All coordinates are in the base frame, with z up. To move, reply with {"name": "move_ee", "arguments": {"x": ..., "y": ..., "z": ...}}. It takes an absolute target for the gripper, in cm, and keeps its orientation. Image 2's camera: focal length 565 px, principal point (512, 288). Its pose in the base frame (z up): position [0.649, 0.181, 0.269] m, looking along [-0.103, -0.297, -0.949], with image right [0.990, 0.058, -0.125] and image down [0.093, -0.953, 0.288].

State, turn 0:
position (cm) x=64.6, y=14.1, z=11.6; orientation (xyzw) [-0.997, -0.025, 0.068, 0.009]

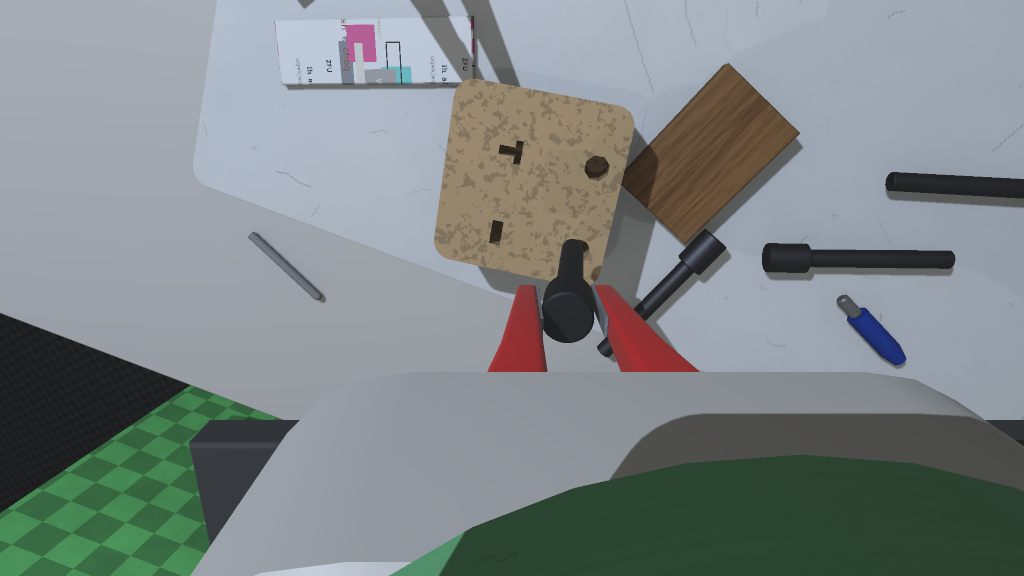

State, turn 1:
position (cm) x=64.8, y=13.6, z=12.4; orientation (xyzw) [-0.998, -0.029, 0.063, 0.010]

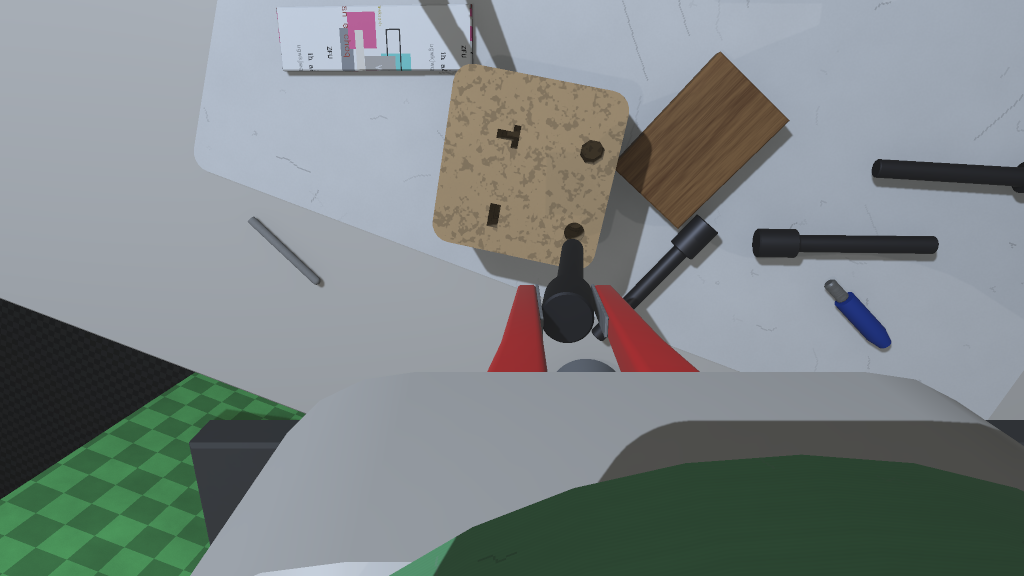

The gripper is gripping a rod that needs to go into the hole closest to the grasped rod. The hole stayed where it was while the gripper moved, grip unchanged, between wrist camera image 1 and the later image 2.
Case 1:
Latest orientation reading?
[-0.998, -0.029, 0.063, 0.010]
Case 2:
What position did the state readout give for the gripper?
x=64.8, y=13.6, z=12.4
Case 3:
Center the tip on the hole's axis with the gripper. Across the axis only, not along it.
{"name": "move_ee", "arguments": {"x": 64.8, "y": 13.6, "z": 12.4}}
